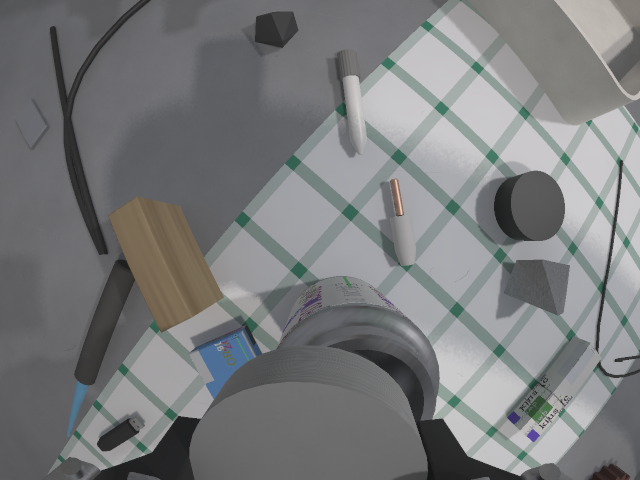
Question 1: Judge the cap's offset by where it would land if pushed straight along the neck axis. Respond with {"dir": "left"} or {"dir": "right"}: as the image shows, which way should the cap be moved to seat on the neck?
{"dir": "right"}
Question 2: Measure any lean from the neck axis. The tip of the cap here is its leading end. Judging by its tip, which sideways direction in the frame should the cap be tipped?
Left
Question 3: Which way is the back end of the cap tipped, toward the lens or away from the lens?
Away from the lens
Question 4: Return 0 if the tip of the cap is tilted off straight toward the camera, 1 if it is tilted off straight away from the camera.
0
